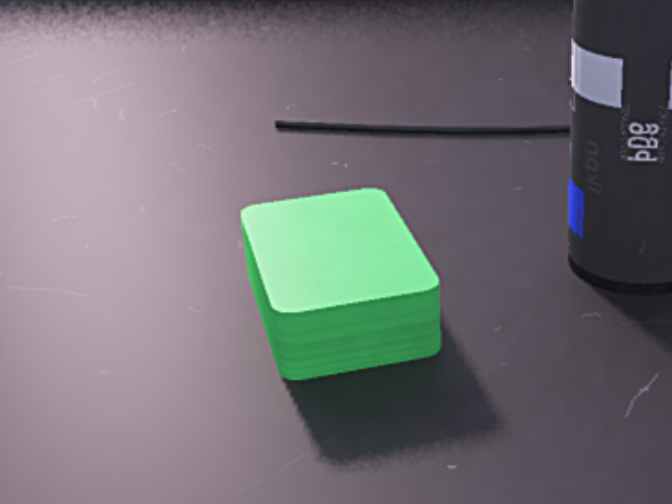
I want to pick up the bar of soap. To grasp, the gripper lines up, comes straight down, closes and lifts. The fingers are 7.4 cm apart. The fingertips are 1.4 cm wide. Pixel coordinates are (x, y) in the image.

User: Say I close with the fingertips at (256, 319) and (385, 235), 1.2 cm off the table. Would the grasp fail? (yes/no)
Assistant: yes
